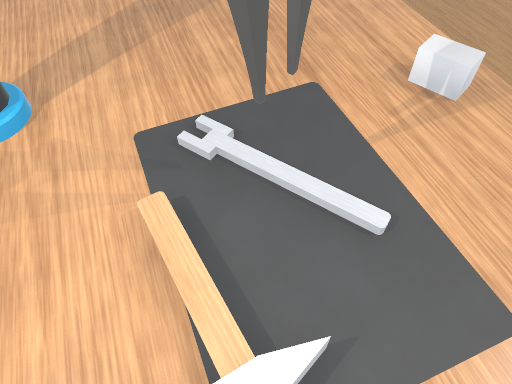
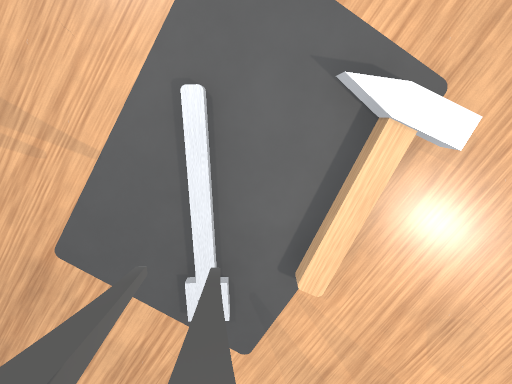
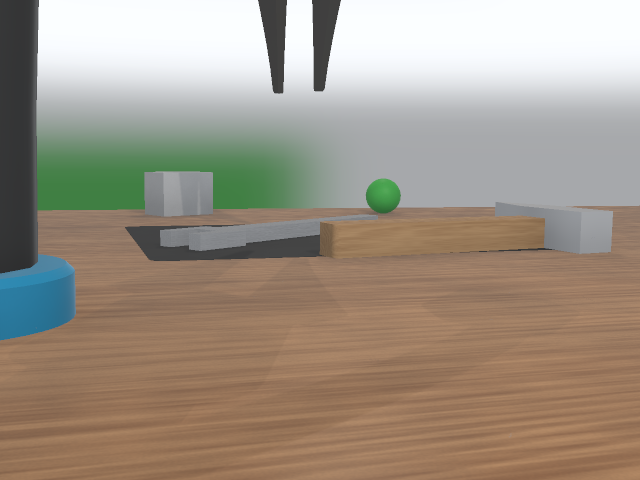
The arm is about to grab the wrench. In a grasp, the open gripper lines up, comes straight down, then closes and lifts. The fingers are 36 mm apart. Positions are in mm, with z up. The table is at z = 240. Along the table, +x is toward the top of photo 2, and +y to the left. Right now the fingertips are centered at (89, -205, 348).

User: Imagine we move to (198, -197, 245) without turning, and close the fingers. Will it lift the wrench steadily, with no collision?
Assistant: No.

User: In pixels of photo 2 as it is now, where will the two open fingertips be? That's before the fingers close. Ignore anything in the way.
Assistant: (173, 82) and (218, 82)

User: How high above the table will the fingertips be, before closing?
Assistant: 5 mm

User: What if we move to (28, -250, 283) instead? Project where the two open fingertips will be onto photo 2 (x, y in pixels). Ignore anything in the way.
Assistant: (238, 297) and (282, 298)

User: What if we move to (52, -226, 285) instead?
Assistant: (207, 272) and (253, 273)
